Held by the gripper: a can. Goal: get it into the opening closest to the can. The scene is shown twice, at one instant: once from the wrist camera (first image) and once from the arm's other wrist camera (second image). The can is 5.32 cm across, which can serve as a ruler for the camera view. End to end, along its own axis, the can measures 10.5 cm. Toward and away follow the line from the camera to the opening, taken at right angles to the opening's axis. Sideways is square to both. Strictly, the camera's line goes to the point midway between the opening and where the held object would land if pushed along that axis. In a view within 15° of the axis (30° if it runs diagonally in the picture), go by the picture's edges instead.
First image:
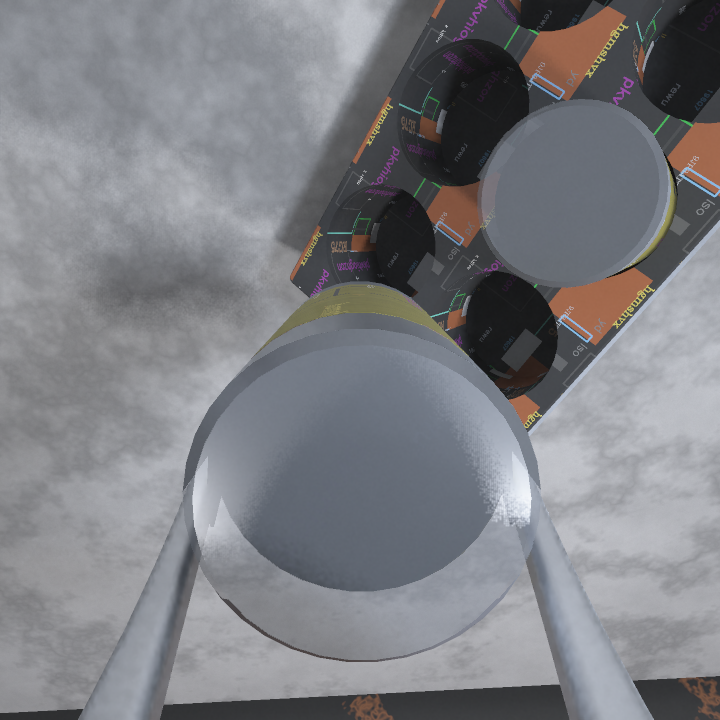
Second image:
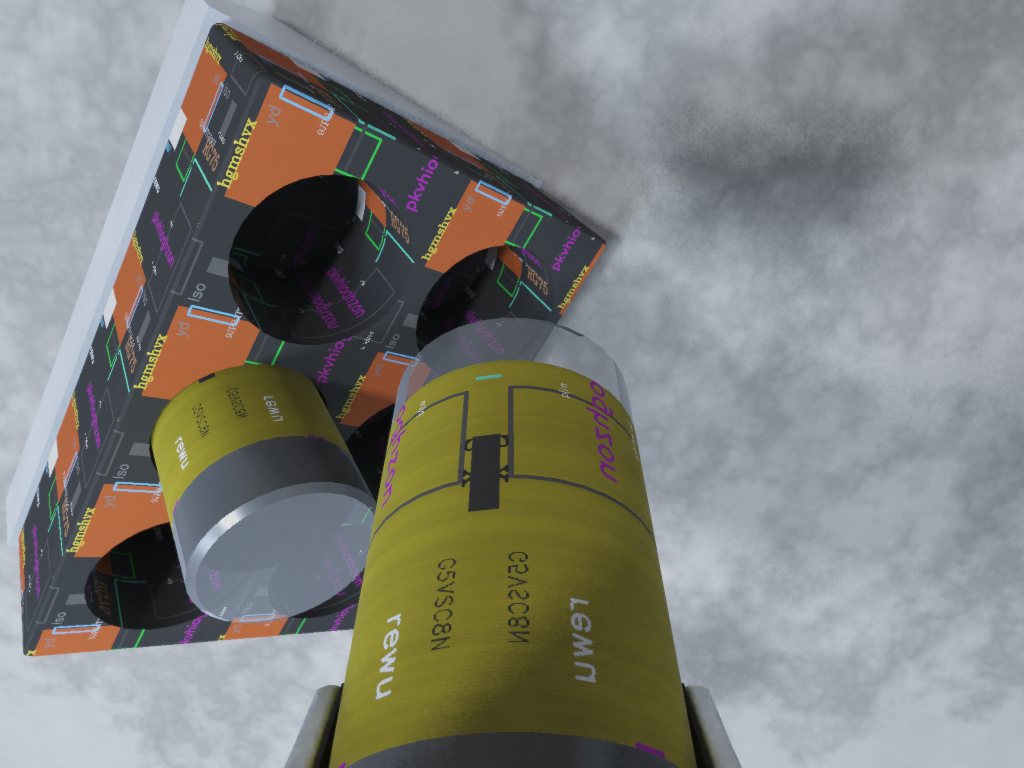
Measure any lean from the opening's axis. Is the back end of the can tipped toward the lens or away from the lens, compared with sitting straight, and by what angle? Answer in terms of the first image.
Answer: Toward the lens, 27°
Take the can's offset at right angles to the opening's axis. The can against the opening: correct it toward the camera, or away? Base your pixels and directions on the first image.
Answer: toward the camera
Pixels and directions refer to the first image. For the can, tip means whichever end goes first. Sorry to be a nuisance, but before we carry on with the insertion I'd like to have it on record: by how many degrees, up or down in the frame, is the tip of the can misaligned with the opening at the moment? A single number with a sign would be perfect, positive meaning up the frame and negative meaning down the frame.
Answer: +12°
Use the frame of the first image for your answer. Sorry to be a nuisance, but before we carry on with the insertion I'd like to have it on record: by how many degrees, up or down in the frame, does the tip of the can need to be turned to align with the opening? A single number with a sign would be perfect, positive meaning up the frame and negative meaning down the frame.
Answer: -12°
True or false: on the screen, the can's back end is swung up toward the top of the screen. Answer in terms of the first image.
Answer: False
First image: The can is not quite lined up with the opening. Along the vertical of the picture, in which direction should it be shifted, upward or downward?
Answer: Downward
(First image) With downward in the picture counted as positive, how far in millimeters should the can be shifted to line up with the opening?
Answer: +9.9 mm
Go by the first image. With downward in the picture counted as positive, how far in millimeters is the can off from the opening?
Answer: -9.9 mm
